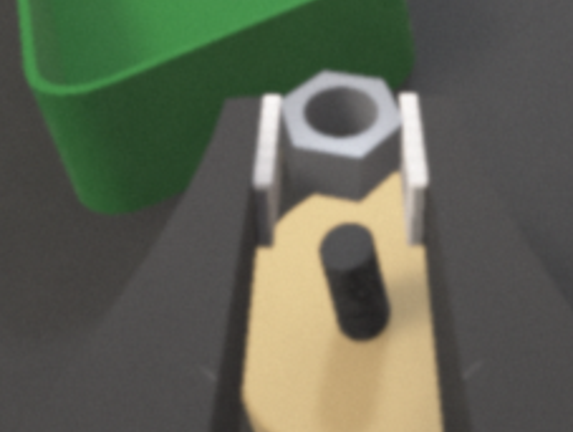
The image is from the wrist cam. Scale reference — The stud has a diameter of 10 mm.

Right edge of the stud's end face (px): (373, 236)
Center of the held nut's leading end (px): (341, 157)
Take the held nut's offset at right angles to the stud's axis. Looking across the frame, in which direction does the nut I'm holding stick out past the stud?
To the right.
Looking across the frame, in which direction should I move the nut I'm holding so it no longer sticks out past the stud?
To the left.
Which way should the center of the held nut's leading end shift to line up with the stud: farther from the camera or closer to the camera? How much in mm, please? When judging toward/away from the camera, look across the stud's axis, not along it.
Farther, 6 mm
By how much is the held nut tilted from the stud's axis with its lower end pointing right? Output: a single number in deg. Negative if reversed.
-10.5
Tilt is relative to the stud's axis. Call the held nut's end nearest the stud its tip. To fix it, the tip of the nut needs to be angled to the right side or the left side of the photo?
It needs to be angled to the right side.
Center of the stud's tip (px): (346, 245)
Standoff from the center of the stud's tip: 25 mm
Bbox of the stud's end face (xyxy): [318, 220, 374, 271]
